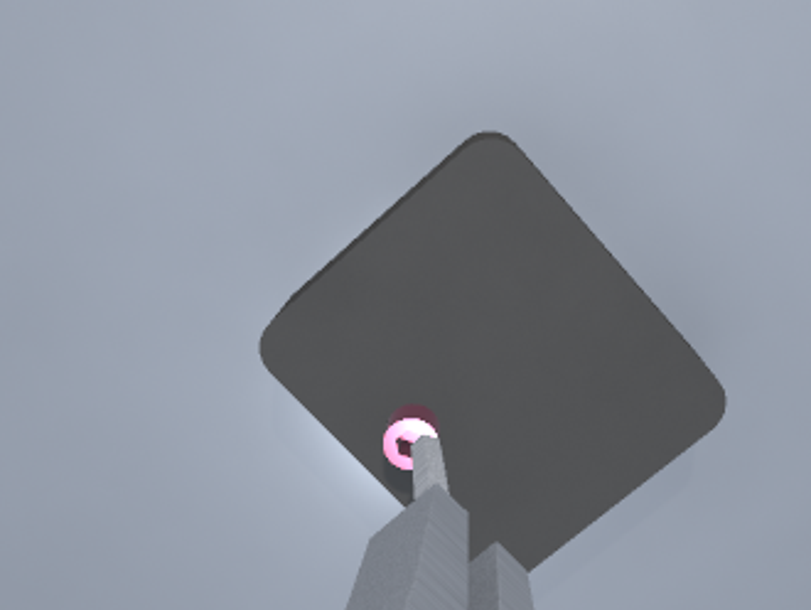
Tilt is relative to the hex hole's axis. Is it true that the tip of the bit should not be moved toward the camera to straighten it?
No

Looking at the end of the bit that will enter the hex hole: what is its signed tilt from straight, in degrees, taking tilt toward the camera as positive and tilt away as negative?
-6°

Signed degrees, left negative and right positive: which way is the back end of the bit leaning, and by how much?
+5°

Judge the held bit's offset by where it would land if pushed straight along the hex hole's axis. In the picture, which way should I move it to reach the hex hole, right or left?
left

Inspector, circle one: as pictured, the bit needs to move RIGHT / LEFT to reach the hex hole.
Left

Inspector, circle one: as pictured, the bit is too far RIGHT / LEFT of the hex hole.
Right

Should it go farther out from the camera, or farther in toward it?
Farther out from the camera, 3.8 mm.

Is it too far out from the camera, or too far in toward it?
Too far in toward the camera, 3.8 mm.

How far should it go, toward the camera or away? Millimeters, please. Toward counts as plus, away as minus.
-3.8 mm
